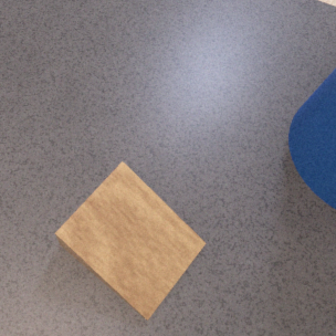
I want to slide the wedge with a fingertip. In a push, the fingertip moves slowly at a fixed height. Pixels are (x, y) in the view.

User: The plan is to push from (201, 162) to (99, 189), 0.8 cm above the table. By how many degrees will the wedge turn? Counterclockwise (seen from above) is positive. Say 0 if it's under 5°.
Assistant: 31
